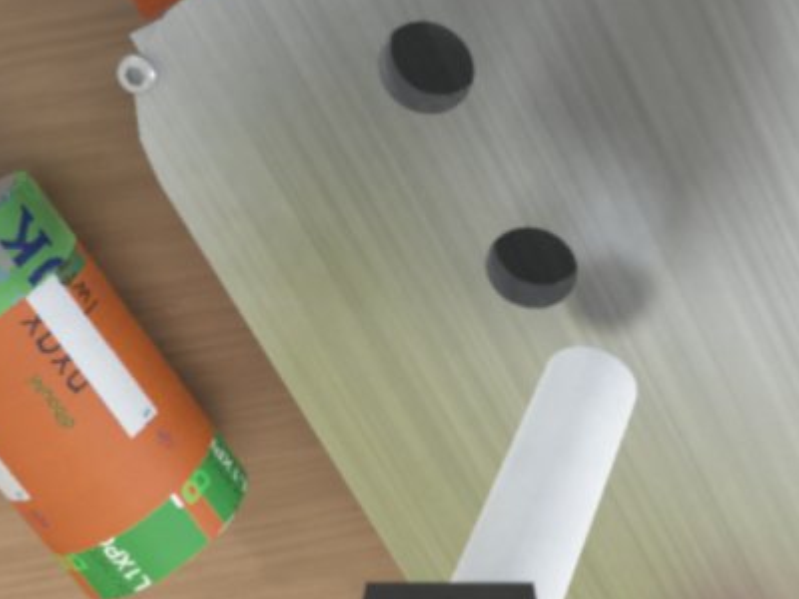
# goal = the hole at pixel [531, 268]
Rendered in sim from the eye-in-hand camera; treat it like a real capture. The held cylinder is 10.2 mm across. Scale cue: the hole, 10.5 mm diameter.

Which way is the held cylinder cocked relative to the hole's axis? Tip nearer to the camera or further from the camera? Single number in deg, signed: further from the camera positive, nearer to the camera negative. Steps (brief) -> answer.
If it were straight, the held cylinder would be seen about 34° from end-on
It's seen about 44° from end-on
Its rear end leans 44 - 34 = 10° further from the camera, so its tip points nearer to the camera
=> -10
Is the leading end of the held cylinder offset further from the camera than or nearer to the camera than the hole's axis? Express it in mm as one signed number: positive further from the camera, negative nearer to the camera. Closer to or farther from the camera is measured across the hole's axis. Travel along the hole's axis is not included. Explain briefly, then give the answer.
Tip at (590, 383), hole at (531, 268)
Gap along the axis ≈ 9.8 mm
Pushed straight in, it lands at (600, 336)
Its miss has a component of 47.2 px further from the camera
Scale that way ≈ 7.52 px/mm
Offset = 47.2 / 7.52 = 6.3 mm
=> 6.3
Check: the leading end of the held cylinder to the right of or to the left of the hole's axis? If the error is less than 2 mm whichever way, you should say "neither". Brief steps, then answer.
Tip at (590, 383), hole at (531, 268)
Gap along the axis ≈ 9.8 mm
Pushed straight in, it lands at (600, 336)
Its miss has a component of 84.4 px to the right
Scale that way ≈ 8.82 px/mm
Offset = 84.4 / 8.82 = 9.6 mm
=> right
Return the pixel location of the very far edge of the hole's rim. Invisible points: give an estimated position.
(521, 306)
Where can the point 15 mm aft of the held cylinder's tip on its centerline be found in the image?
(551, 479)
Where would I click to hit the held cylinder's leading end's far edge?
(582, 414)
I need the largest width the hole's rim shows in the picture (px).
93
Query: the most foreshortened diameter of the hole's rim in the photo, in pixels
80
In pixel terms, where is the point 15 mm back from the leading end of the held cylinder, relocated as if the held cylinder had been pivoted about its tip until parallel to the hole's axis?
(572, 466)
